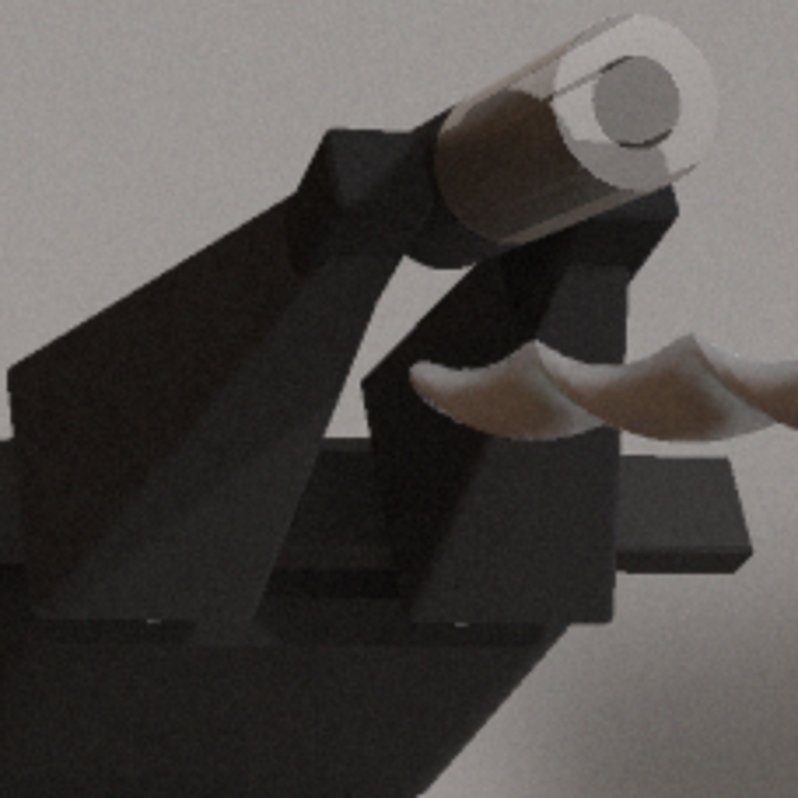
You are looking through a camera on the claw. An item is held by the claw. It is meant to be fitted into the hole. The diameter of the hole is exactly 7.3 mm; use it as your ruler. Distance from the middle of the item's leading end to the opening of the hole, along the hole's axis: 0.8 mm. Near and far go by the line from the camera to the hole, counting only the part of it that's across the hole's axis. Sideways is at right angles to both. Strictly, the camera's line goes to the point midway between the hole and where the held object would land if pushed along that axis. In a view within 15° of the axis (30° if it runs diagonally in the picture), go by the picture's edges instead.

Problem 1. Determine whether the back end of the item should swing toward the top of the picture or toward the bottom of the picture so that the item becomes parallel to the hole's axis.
up
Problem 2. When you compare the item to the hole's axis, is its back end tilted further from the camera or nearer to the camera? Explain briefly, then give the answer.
Leading end at (445, 391)
30 mm back along its center line: (697, 388)
If it were straight, that would be at (631, 337)
The difference has a component of 47.8 px further from the camera
At about 14.68 px/mm, that's 47.8 / 14.68 = 3.3 mm
Its back end leans asin(3.3 / 30) = 6° that way, so its leading end points nearer to the camera
Final answer: further
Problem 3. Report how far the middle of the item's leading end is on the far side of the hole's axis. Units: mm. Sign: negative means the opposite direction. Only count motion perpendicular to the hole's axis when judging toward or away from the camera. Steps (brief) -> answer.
Leading end at (445, 391), hole at (636, 102)
Gap along the axis ≈ 0.8 mm
Pushed straight in, it lands at (441, 392)
Its miss has a component of 287.1 px nearer to the camera
Scale that way ≈ 12.28 px/mm
Offset = 287.1 / 12.28 = 23.4 mm
Final answer: -23.4
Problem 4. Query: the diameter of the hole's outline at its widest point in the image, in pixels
95 px
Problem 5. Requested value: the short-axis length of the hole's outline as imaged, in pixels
87 px
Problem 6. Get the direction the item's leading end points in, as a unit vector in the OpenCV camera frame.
[-0.34, -0.07, 0.94]
